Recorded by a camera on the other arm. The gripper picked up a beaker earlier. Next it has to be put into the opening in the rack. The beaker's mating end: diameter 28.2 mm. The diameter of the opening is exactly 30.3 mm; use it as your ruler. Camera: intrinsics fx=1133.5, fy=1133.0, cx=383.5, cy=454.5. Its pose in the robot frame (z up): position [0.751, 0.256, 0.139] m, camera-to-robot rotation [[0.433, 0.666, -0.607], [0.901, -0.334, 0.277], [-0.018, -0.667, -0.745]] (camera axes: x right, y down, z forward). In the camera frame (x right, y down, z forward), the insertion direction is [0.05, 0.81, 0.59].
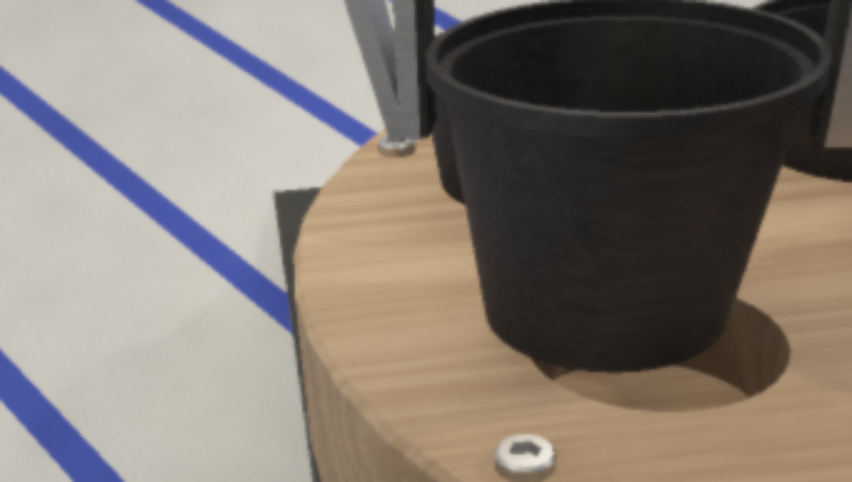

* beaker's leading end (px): (603, 310)
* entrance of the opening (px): (654, 340)
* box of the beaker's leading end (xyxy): [485, 257, 726, 372]
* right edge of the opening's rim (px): (790, 348)
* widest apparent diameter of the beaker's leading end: 242 px
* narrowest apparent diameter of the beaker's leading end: 115 px
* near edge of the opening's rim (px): (651, 411)
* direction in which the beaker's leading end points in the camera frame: [0.05, 0.81, 0.59]
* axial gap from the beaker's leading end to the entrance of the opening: 2 mm
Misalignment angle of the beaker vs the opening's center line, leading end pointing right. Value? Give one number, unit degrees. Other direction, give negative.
0
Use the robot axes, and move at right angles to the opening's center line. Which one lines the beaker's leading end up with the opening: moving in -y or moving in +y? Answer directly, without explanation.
+y
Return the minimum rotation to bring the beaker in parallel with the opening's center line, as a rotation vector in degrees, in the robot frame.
[0, 0, 0]
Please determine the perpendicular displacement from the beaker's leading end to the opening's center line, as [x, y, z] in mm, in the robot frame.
[5.7, 3.4, 1.0]
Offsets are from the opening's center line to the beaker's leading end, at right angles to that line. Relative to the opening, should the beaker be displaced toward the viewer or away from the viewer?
Toward the viewer
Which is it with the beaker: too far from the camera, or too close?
Too far from the camera, 3 mm.
